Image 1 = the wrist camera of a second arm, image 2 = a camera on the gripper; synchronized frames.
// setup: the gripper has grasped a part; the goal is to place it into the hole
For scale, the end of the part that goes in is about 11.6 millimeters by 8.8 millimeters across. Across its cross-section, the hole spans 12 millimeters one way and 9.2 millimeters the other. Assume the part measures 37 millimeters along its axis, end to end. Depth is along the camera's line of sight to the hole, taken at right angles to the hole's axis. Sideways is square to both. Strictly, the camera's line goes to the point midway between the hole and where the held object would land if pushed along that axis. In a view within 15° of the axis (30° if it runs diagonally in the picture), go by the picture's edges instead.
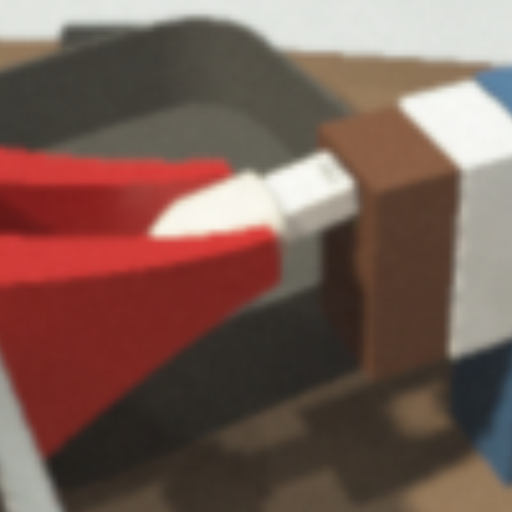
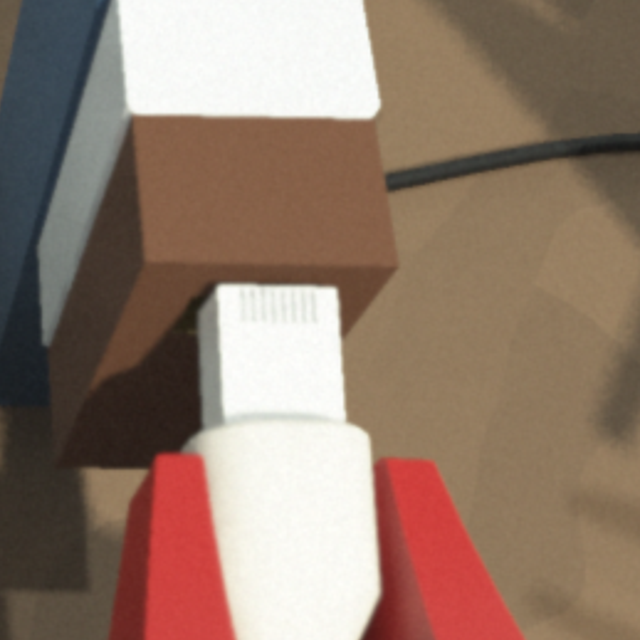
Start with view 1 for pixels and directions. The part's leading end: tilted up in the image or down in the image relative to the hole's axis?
up

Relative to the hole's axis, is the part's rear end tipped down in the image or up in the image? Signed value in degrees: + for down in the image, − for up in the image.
7

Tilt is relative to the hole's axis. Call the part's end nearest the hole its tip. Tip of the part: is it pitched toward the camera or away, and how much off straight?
Toward, 6°

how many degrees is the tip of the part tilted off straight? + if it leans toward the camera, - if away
+6°

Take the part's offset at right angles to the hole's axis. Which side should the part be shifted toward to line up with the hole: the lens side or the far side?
the far side

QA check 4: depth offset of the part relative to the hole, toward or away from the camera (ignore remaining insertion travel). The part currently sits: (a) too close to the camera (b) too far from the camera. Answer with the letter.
a

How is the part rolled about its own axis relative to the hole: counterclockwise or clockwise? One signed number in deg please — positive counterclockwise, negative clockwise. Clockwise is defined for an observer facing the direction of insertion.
0
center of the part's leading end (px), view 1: (343, 181)
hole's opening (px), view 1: (345, 198)
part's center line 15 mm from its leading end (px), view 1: (271, 212)
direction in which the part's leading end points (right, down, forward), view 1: [0.88, -0.39, 0.28]
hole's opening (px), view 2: (238, 316)
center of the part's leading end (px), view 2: (265, 299)
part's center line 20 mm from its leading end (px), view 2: (275, 489)
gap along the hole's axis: 0.10 cm
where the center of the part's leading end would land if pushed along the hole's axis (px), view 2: (264, 290)
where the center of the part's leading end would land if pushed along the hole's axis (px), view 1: (347, 180)
